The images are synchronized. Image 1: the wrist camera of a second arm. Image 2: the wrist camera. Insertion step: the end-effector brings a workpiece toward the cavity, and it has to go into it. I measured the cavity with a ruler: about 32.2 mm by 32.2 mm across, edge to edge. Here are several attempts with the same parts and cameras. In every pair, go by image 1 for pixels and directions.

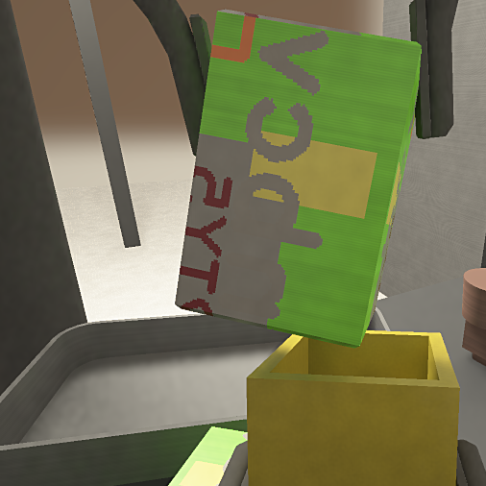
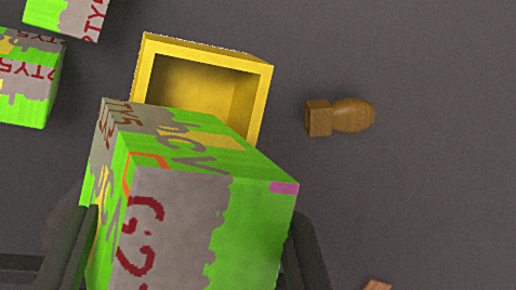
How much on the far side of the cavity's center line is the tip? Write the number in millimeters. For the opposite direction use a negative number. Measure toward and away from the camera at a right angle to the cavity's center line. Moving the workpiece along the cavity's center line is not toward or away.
-9

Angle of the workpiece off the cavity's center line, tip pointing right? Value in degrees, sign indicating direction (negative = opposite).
-10
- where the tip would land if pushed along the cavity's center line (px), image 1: (292, 365)

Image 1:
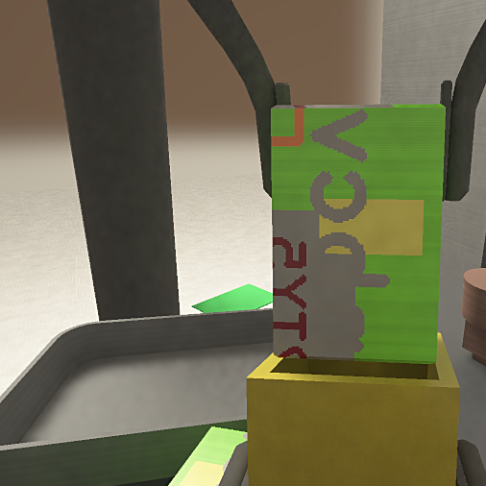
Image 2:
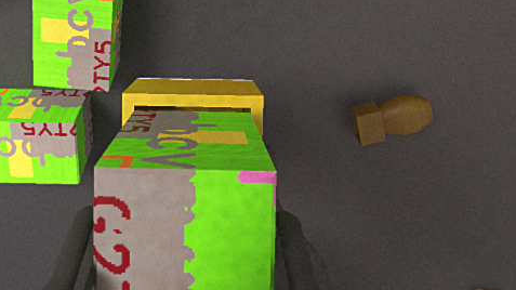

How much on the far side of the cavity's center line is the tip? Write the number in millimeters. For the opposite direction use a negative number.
0

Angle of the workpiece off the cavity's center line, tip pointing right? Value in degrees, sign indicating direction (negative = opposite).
0
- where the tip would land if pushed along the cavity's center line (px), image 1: (361, 351)

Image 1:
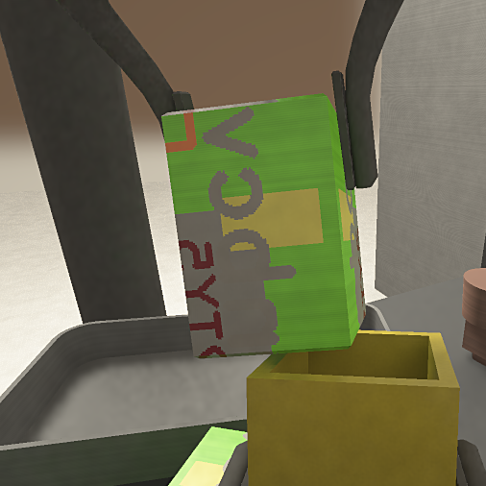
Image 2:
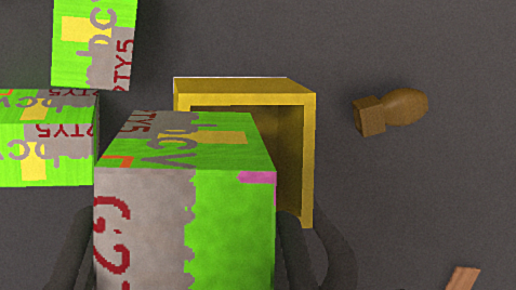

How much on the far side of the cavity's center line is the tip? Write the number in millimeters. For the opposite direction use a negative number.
3

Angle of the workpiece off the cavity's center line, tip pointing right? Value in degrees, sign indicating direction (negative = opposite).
6
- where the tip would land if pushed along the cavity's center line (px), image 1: (293, 348)

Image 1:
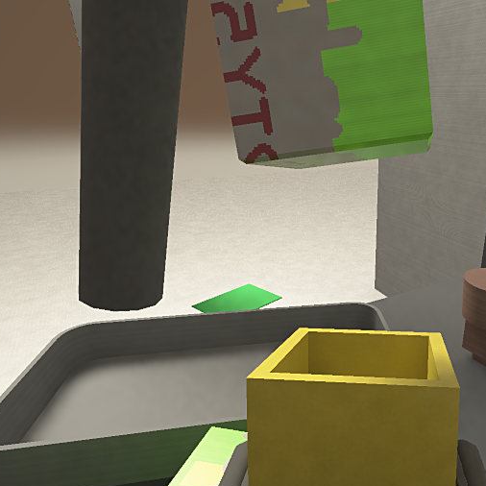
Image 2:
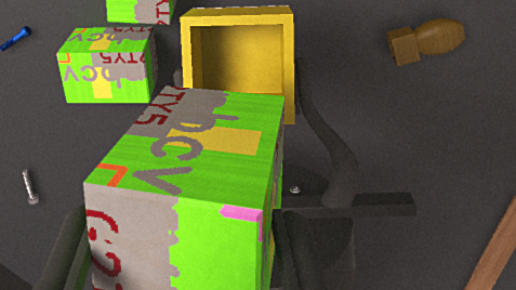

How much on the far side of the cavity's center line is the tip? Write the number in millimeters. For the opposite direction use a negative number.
-10

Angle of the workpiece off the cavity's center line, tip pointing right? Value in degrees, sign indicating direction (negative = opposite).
8
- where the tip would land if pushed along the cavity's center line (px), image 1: (348, 365)

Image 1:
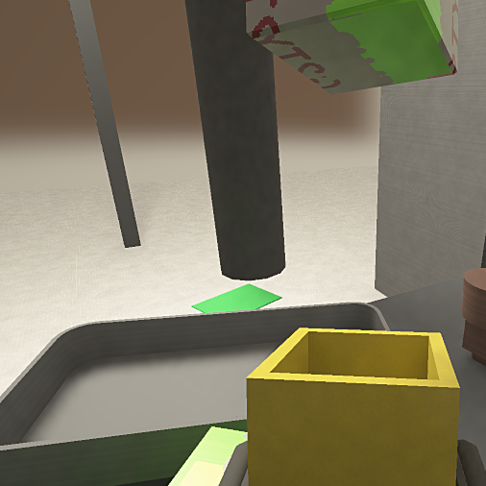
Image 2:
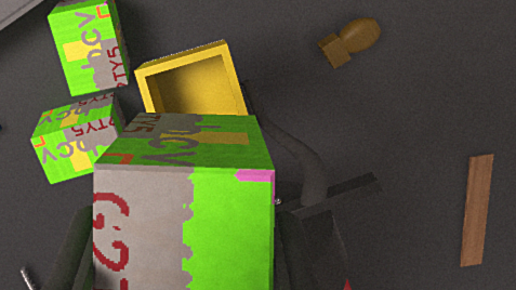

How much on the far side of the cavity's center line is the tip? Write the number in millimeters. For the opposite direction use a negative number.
-6

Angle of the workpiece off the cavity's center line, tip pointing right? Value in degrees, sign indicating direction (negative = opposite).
1
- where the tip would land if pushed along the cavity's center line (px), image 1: (359, 359)

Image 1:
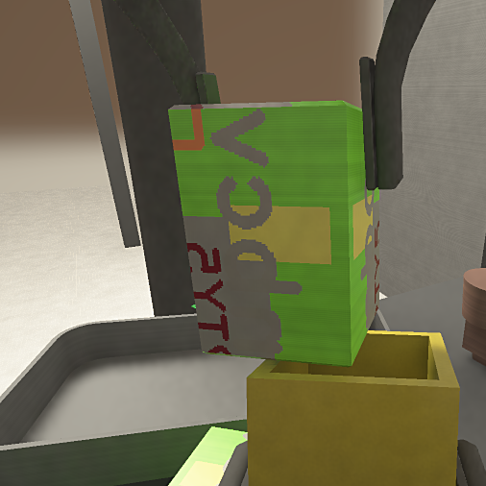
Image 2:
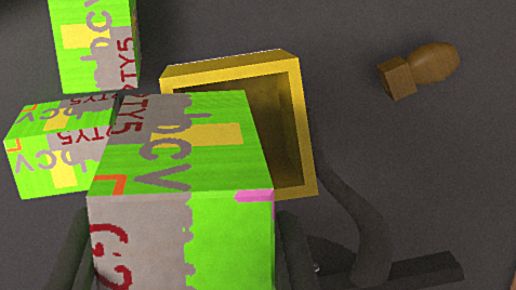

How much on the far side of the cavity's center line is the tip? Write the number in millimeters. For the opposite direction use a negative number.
3

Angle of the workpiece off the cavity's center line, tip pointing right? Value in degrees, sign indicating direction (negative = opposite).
2
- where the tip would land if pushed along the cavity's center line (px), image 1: (301, 347)
